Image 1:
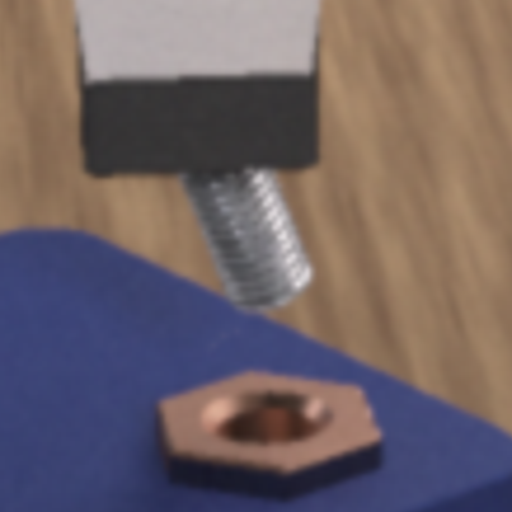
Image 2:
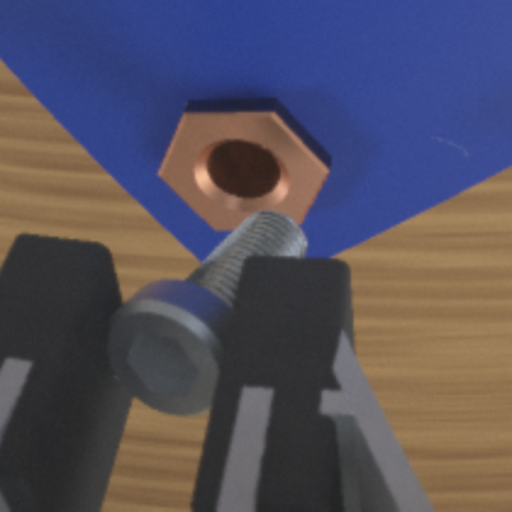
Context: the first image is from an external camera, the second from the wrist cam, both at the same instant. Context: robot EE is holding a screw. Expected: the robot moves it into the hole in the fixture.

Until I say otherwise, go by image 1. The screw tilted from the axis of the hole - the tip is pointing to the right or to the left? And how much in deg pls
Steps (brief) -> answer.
Tip at [270, 286]
10 mm back along its center line: [234, 195]
If it were straight, that would be at [268, 178]
The difference has a component of 33.7 px to the left
At about 11.62 px/mm, that's 33.7 / 11.62 = 2.9 mm
Its rear end leans asin(2.9 / 10) = 17° that way, so its tip points to the right
Final answer: right, 17°
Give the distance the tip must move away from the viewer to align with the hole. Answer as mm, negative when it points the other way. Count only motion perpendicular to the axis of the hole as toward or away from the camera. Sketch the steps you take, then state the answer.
Image 1: tip at [270, 286], hole at [267, 417]
Image 2: tip at [274, 240], hole at [241, 176]
Let g be the gap along the axis, d the offset away from image 1's camera, and s the offset to the right in image 1
s ≈ 0.5 mm
In image 1 it looks 11.5 mm out along the axis: 0.91 g + 0.41 d = 11.5
In image 2 it looks 5.2 mm across the axis (right is positive): 0.97 d + 0.23 s = 5.2
Solving: g = 10.3 mm, d = 5.2 mm
Final answer: -5.2
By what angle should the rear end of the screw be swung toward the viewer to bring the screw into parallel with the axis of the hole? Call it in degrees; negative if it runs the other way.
-13
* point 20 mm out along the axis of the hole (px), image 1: [262, 203]
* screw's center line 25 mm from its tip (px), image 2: [178, 347]
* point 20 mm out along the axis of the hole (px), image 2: [212, 294]
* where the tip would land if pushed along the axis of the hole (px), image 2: [285, 183]
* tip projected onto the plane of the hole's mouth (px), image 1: [272, 393]
